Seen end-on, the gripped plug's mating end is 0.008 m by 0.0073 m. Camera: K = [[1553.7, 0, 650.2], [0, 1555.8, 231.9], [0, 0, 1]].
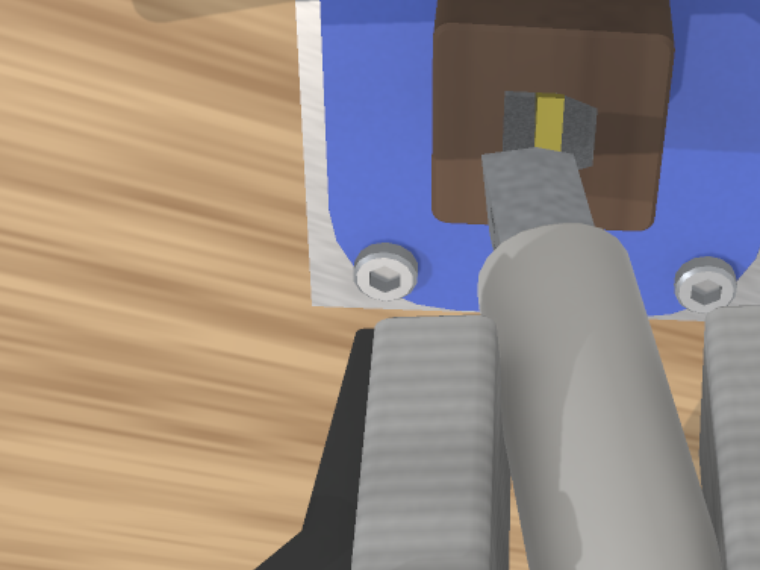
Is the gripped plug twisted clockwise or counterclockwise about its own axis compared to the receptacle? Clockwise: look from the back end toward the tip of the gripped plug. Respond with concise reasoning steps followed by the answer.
Across its tip, its midline runs from (484, 192) to (574, 179)
Matched to the receptacle, that would run from (484, 188) to (574, 183)
So it's rolled about 6° counterclockwise
Answer: counterclockwise
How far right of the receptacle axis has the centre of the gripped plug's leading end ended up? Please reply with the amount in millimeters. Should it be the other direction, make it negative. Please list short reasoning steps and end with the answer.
Tip at (529, 186), receptacle at (549, 135)
Gap along the axis ≈ 5.8 mm
Pushed straight in, it lands at (530, 145)
Its miss has a component of 18.1 px left
Scale that way ≈ 12.02 px/mm
Offset = 18.1 / 12.02 = 1.5 mm
Answer: -1.5
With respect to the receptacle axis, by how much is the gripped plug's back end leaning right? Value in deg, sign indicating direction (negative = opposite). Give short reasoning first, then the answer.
Tip at (529, 186)
30 mm back along its center line: (598, 460)
If it were straight, that would be at (523, 459)
The difference has a component of 74.8 px right
At about 15.19 px/mm, that's 74.8 / 15.19 = 4.9 mm
Its back end leans asin(4.9 / 30) = 9° that way, so its tip points left
Answer: 9
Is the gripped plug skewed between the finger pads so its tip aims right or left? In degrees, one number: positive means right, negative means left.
-9
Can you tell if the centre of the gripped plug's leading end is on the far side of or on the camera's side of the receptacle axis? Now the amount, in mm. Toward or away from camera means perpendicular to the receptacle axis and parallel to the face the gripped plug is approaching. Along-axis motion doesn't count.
far side, 1.0 mm
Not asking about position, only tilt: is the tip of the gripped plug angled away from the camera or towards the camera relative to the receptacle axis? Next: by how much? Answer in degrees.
towards, 1°
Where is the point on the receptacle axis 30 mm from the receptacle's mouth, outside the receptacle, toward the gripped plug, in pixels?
(547, 387)
